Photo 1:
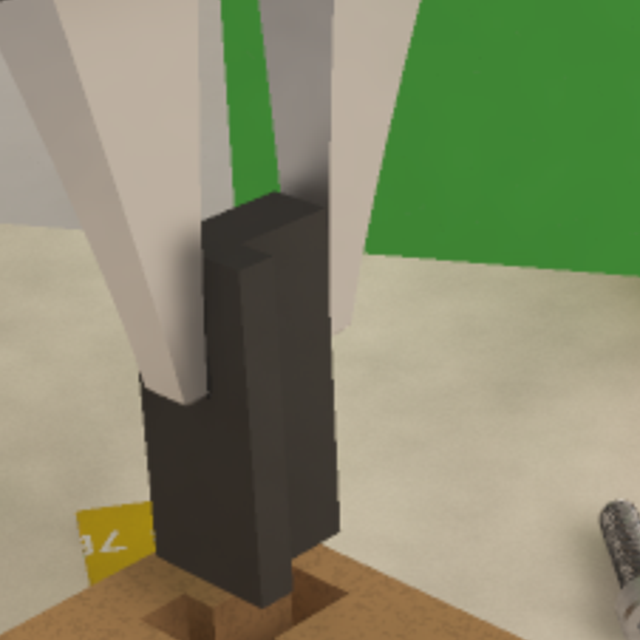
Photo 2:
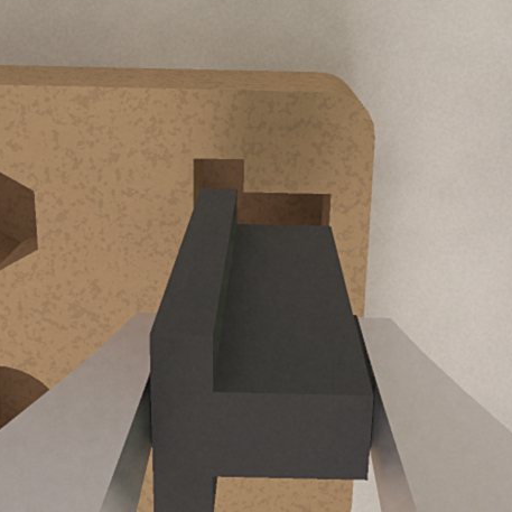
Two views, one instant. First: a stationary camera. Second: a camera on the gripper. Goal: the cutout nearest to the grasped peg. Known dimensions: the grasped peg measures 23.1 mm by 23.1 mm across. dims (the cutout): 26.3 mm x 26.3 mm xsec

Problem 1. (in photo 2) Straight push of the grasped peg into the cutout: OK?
Yes. It's lined up and straight, so guide it straight in.
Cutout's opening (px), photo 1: (259, 613)
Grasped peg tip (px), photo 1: (263, 551)
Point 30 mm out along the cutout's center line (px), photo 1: (247, 444)
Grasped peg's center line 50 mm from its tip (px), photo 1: (243, 249)
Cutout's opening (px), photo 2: (261, 225)
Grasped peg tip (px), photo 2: (265, 251)
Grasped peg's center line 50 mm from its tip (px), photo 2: (261, 414)
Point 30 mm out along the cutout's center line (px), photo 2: (258, 289)
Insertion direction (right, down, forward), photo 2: [0.01, -0.26, 0.96]
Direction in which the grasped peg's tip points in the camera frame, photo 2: [0.01, -0.26, 0.96]
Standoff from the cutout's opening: 11.4 mm
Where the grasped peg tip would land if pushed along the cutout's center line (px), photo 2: (265, 230)
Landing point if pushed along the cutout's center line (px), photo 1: (267, 613)
